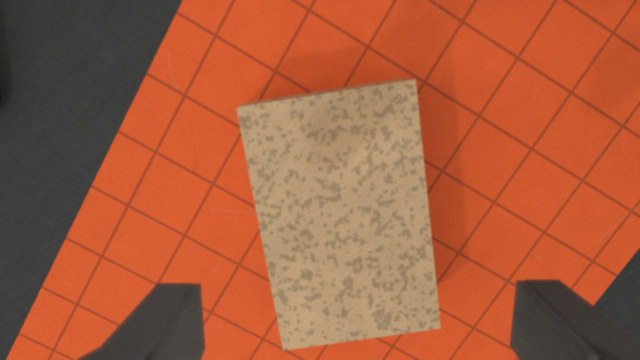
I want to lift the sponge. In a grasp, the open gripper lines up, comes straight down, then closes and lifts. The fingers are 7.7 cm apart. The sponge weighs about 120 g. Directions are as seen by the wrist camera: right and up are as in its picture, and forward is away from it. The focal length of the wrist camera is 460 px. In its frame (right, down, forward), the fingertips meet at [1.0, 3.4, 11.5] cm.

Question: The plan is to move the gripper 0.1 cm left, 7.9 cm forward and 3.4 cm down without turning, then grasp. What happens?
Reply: It slips out as the fingers close.
